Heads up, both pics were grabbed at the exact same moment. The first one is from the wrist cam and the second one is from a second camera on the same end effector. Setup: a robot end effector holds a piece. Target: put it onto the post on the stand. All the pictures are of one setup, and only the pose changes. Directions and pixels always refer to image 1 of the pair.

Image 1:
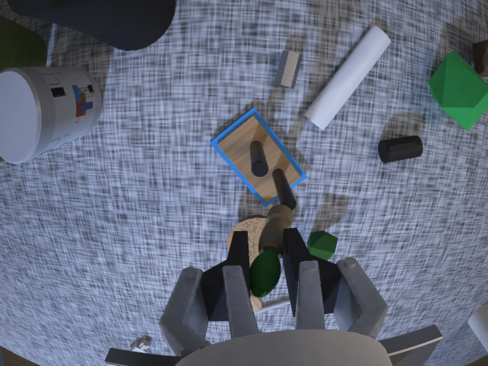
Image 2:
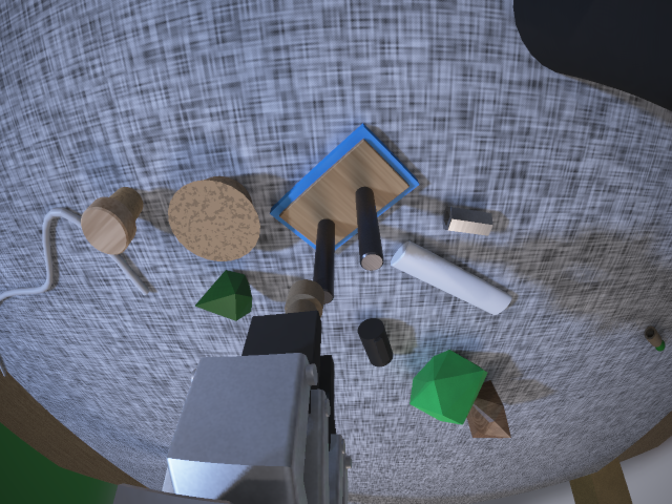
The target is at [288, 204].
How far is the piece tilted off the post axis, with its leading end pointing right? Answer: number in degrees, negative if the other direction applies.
13
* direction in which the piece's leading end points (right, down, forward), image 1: [0.24, -0.35, 0.90]

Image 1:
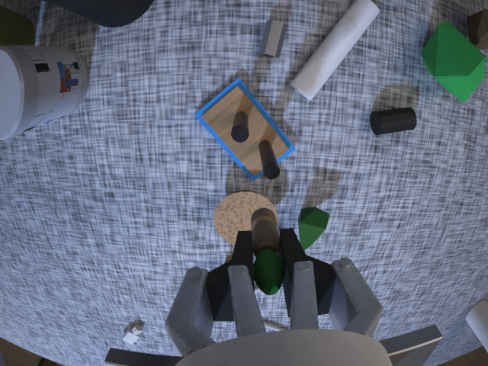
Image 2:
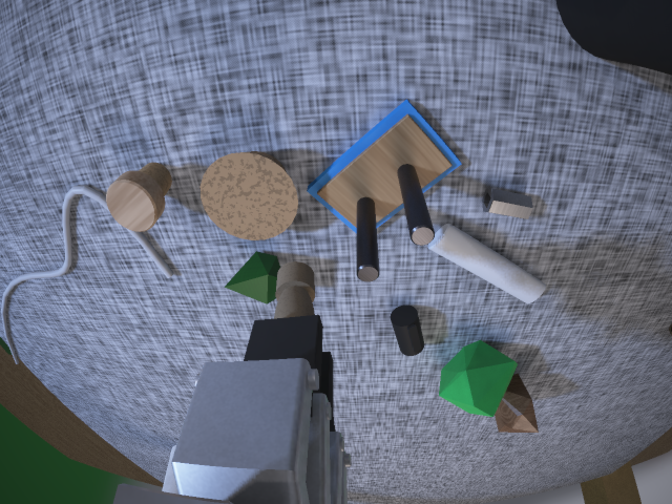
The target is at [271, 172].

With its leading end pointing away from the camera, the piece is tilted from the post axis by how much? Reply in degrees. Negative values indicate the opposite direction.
7
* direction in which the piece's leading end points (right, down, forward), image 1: [0.02, -0.29, 0.96]

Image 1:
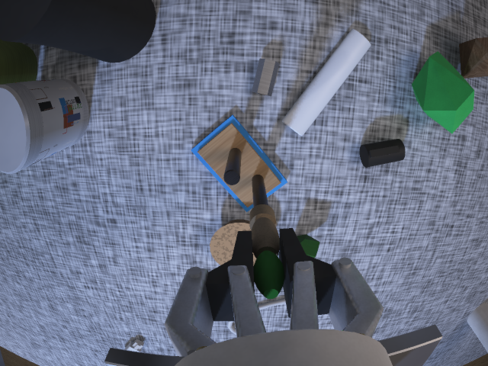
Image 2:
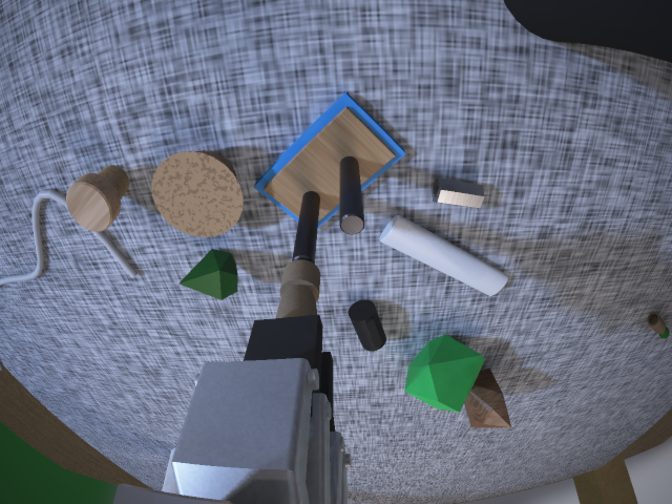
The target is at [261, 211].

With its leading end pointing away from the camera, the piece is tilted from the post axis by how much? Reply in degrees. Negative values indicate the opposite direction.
0

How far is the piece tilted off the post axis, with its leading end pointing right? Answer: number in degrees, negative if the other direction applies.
0
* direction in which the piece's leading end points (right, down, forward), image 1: [0.01, -0.36, 0.93]
